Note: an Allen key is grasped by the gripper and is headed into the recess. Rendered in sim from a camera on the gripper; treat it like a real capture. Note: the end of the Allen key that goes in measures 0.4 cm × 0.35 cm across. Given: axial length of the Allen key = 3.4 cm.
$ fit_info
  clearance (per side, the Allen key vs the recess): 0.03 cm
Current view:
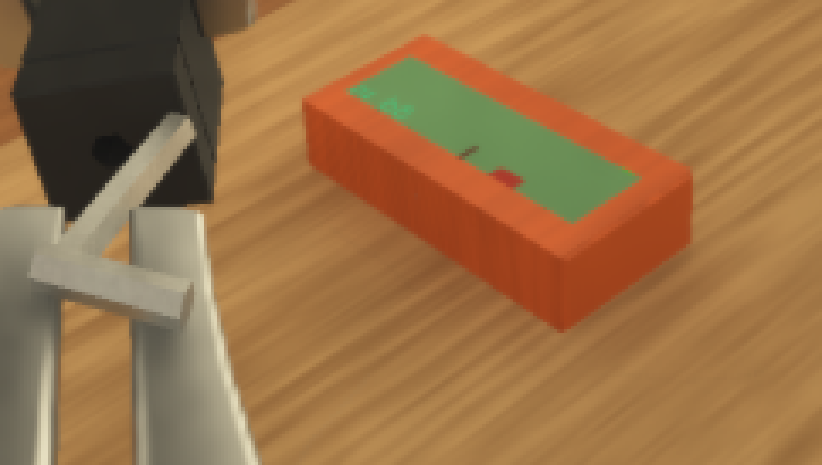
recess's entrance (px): (112, 151)
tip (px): (178, 129)
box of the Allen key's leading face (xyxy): [160, 112, 195, 146]
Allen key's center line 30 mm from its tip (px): (67, 263)
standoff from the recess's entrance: 0.7 mm
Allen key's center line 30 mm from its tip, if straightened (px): (150, 344)
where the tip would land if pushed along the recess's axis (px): (178, 125)
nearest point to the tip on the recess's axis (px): (111, 155)

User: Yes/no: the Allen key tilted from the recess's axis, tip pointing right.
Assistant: yes

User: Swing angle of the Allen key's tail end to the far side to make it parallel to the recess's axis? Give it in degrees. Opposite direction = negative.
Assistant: +11.1

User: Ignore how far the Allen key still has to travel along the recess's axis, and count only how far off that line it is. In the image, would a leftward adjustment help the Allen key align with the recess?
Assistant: Yes

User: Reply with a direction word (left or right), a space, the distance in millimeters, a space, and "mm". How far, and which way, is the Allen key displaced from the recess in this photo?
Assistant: right 6.4 mm

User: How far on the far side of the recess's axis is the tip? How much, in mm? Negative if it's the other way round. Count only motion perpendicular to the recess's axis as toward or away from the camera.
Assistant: -4.8

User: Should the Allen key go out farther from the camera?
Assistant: Yes

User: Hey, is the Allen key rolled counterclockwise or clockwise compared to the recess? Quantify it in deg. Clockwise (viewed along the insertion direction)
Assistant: clockwise, 16.4 deg

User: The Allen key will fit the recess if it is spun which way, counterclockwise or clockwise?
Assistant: counterclockwise
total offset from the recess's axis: 8.0 mm
